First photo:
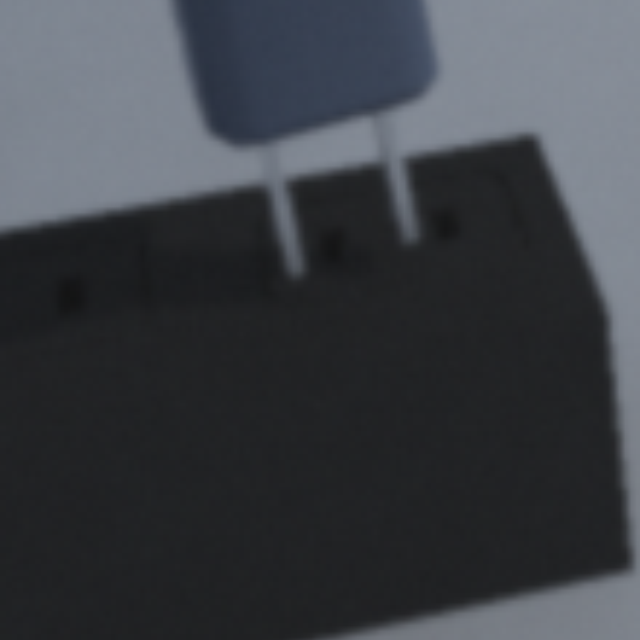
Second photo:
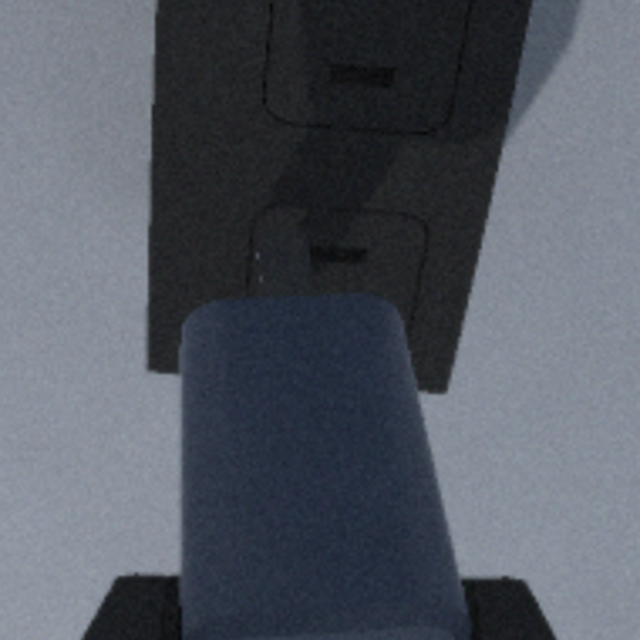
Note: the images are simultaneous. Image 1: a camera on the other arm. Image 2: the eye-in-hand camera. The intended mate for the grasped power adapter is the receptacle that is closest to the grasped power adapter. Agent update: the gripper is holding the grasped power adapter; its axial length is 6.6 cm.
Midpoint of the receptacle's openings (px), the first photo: [390, 234]
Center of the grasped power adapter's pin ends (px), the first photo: [351, 250]
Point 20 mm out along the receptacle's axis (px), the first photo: [369, 73]
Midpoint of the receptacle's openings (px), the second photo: [332, 289]
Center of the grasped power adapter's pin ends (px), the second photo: [282, 272]
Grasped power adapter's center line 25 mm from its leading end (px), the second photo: [295, 403]
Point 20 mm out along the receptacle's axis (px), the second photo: [332, 396]
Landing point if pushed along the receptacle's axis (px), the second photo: [282, 259]
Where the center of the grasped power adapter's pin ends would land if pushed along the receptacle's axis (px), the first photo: [353, 272]
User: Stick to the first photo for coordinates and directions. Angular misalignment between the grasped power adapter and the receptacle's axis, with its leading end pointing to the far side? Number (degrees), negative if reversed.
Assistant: -5
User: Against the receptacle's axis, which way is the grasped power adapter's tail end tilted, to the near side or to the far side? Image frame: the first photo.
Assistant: Far side
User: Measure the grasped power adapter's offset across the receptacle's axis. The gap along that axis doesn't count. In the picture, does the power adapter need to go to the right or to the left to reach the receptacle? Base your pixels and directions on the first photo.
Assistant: It needs to go to the right.
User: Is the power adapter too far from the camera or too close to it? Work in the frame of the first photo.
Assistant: Too close to the camera, by 7.4 mm.
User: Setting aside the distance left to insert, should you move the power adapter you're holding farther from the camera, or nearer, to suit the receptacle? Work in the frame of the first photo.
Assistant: Farther
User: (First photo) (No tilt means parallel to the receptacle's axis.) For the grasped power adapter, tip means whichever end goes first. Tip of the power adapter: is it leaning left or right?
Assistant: Right.
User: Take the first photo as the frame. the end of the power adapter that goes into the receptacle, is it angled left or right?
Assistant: right
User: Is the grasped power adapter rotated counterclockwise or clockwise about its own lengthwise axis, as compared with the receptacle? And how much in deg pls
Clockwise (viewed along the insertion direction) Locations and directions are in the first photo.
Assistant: 5° counterclockwise
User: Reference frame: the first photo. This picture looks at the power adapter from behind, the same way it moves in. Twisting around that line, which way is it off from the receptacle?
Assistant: Counterclockwise.
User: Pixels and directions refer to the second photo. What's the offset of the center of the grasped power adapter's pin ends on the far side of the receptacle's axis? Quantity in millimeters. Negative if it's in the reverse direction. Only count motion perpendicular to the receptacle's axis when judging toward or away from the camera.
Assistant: -5.4
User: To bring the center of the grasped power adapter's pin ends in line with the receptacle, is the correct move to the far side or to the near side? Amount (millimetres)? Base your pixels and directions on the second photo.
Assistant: 5.4 mm to the far side
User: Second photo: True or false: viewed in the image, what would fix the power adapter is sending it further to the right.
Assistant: True
